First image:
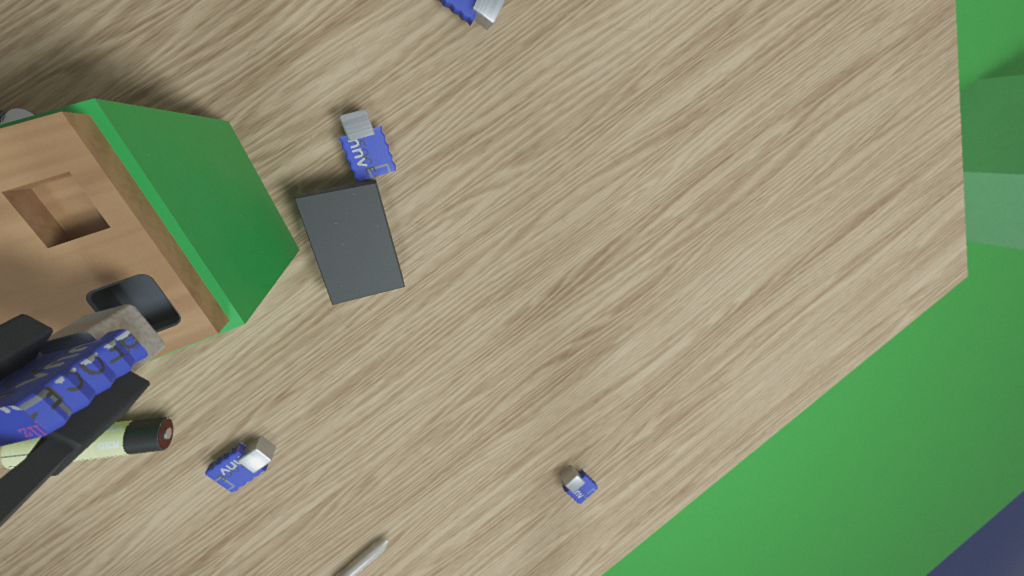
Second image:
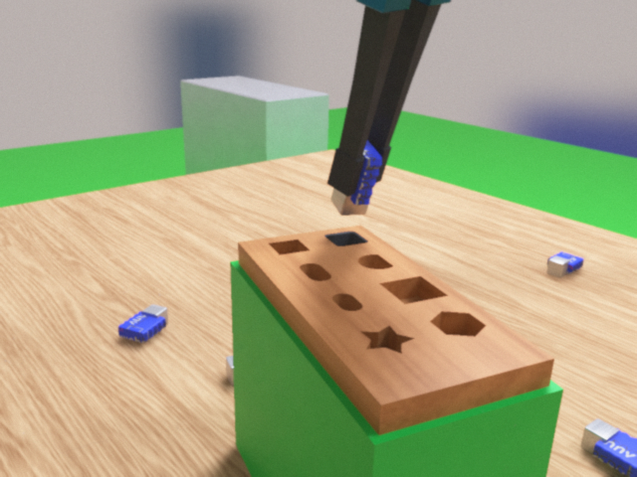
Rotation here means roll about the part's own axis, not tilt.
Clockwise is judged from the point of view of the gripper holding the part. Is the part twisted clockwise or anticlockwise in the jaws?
clockwise

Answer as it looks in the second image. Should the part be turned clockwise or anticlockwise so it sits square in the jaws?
anticlockwise

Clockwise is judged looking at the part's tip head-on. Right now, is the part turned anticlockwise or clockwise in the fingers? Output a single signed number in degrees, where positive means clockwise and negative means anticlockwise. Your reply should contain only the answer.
-28
